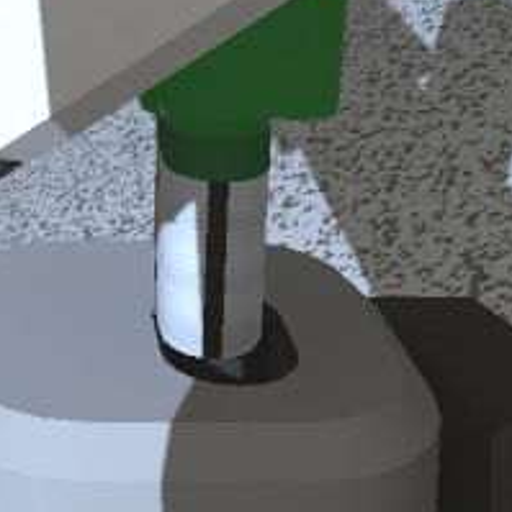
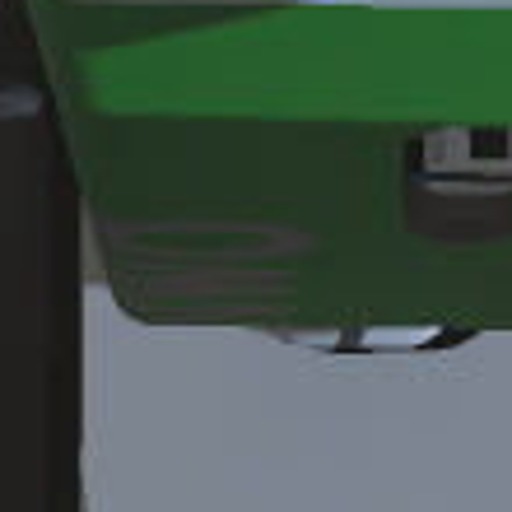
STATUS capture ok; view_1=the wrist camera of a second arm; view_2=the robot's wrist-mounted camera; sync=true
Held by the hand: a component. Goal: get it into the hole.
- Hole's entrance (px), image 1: [222, 333]
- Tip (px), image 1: [204, 314]
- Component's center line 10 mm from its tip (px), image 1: [211, 136]
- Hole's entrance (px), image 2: [380, 261]
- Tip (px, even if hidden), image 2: [348, 279]
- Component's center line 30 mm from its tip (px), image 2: [416, 81]
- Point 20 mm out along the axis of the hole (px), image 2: [387, 140]
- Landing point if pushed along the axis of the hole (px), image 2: [348, 281]
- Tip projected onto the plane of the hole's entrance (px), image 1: [204, 321]

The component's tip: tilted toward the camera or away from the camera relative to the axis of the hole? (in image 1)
Away

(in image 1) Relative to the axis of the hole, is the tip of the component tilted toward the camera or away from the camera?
Away

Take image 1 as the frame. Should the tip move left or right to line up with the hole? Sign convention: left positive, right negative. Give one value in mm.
-1.0

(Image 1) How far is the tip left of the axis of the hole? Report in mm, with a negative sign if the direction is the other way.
1.0

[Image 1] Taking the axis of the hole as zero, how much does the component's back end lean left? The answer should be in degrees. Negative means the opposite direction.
-1

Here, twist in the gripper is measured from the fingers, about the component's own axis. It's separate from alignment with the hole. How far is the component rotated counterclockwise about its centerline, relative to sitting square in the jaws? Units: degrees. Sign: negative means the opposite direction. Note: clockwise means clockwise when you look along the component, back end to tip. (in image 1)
0

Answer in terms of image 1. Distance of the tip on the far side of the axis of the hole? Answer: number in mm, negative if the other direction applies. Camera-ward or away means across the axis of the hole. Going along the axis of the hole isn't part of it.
1.2

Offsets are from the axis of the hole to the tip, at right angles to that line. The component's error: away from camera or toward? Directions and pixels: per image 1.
Away from the camera.

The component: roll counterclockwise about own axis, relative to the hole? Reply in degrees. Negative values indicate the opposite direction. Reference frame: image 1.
-1
